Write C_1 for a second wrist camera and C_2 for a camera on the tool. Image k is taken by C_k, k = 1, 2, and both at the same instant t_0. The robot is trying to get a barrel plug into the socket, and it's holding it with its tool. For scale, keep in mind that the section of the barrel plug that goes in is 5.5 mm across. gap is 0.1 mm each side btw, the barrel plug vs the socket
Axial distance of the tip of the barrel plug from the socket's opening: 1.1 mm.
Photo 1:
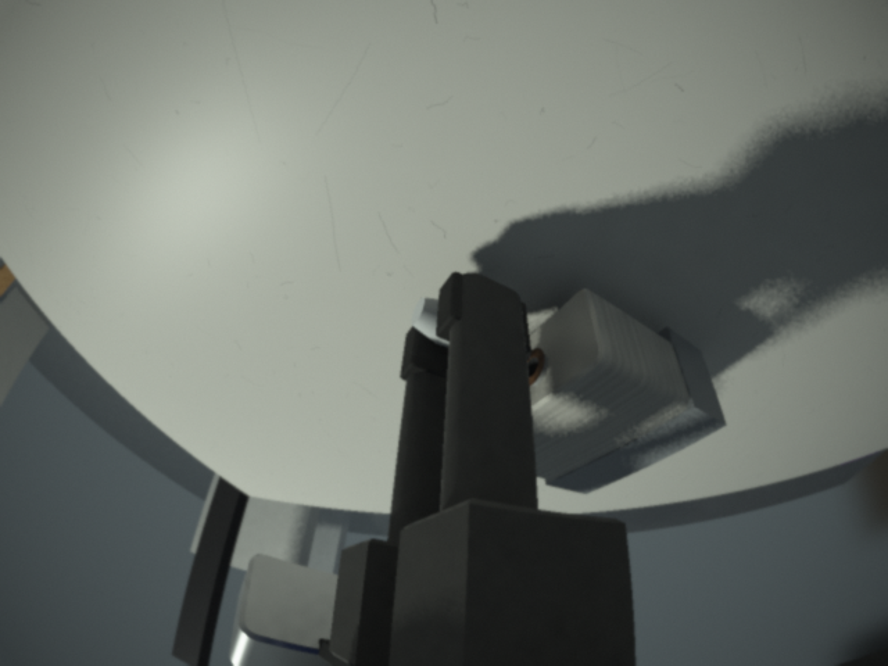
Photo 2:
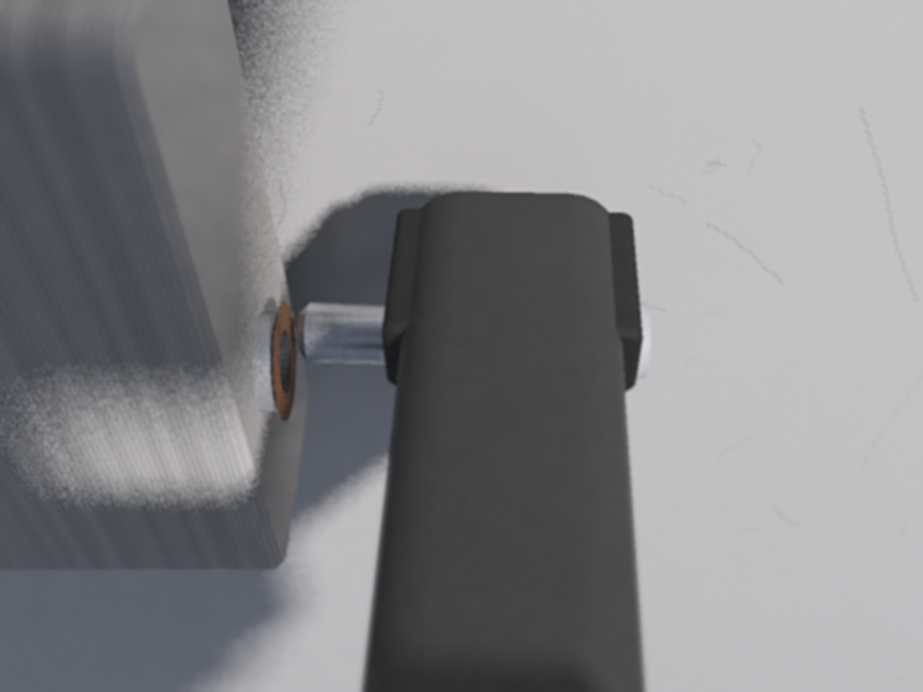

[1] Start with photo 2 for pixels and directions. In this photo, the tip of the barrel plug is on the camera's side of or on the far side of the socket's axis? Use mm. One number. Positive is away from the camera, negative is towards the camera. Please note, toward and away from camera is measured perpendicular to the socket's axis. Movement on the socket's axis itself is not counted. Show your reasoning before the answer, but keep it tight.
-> Photo 2: tip at (301, 332), socket at (285, 361)
Photo 1: tip at (526, 355), socket at (531, 367)
Let g be the gap along the axis, d the offset away from photo 2's camera, and s the offset downward in photo 2
s ≈ -2.7 mm
In photo 2 it looks 1.5 mm out along the axis: 0.98 g + 0.19 d = 1.5
In photo 1 it looks -2.3 mm across the axis (down is positive): -1.0 d + 0.06 s = -2.3
Solving: g = 1.1 mm, d = 2.1 mm
So: 2.1

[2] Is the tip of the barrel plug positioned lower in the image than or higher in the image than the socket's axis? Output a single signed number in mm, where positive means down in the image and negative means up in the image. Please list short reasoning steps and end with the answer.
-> Tip at (301, 332), socket at (285, 361)
Gap along the axis ≈ 1.1 mm
Pushed straight in, it lands at (289, 332)
Its miss has a component of 29.4 px up in the image
Scale that way ≈ 10.96 px/mm
Offset = 29.4 / 10.96 = 2.7 mm
So: -2.7

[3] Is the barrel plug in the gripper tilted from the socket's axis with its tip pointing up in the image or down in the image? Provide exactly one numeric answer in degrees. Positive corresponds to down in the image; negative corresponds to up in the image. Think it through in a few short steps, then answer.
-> Tip at (301, 332)
30 mm back along its center line: (629, 339)
If it were straight, that would be at (627, 329)
The difference has a component of 10.1 px down in the image
At about 10.96 px/mm, that's 10.1 / 10.96 = 0.9 mm
Its back end leans asin(0.9 / 30) = 2° that way, so its tip points up in the image
So: -2

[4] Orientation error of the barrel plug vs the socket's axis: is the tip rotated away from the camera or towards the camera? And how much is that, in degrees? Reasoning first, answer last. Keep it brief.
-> If it were straight, the barrel plug would be seen about 80° from end-on
It's seen about 78° from end-on
Its back end leans 80 - 78 = 2° towards the camera, so its tip points away from the camera
So: Away, 2°

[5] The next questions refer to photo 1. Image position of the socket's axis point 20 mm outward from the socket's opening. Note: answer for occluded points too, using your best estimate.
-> (464, 338)

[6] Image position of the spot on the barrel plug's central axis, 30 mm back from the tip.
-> (423, 313)

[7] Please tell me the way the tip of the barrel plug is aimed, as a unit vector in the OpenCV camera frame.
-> [0.88, 0.35, 0.33]

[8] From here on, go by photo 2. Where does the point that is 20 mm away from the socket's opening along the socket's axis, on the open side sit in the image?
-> (507, 360)

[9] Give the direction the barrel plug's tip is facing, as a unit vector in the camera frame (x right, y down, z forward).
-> [-1.00, -0.02, 0.05]

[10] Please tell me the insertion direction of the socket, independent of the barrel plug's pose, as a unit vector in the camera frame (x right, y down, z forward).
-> [-1.00, 0.01, 0.02]

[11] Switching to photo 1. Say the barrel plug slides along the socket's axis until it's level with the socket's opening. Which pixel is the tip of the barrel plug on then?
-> (530, 357)

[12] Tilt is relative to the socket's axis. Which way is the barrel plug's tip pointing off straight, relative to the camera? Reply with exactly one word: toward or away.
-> away

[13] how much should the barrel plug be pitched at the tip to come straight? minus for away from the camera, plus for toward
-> +2°

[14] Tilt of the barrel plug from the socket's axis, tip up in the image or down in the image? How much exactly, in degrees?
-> Up, 2°

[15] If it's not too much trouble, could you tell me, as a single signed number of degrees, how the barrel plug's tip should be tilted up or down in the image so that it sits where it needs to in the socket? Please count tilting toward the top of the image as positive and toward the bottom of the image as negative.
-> -2°

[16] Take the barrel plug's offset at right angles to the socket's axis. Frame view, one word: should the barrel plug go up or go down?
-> down
